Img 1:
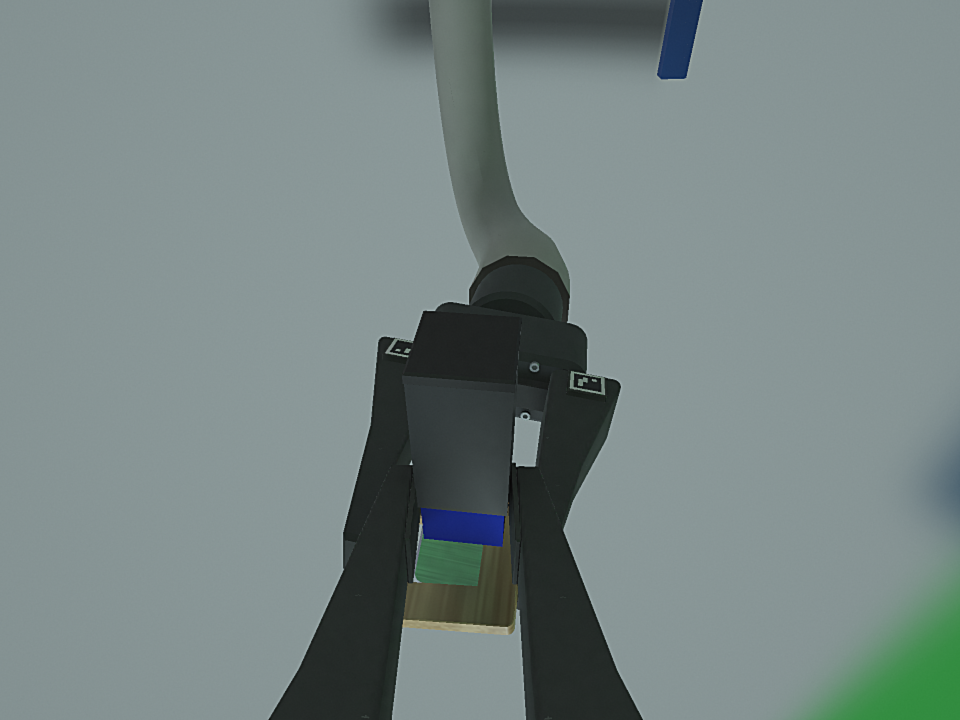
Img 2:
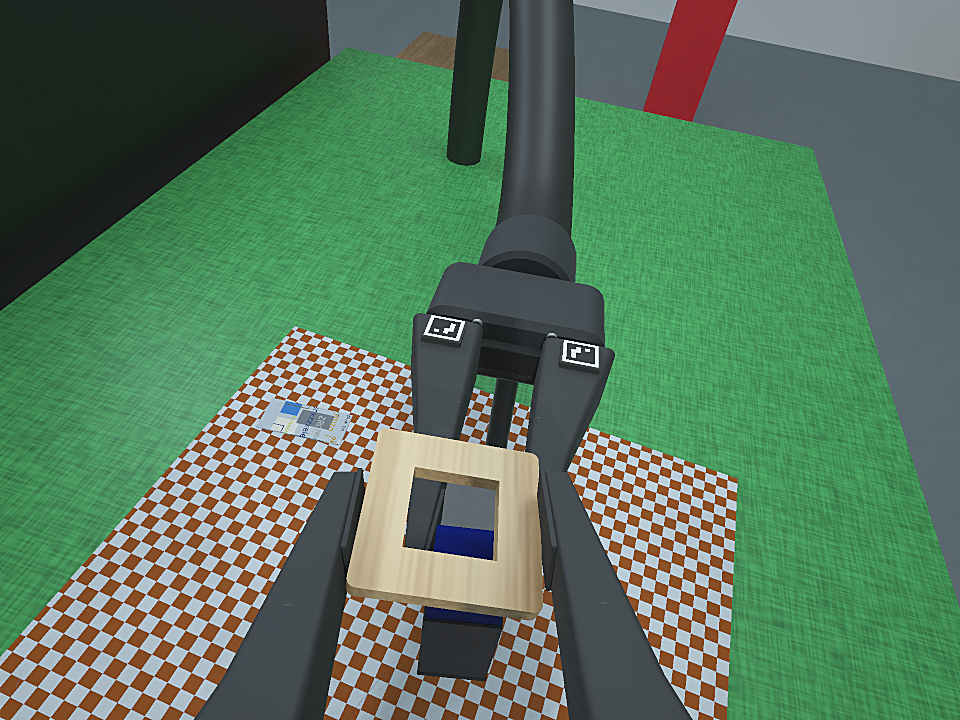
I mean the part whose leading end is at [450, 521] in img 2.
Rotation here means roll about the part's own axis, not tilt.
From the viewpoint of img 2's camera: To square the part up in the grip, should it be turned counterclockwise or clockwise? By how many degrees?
Counterclockwise, 4 deg
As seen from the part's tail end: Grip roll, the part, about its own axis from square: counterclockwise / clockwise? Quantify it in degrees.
Clockwise, 4 deg
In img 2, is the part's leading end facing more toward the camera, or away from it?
Away
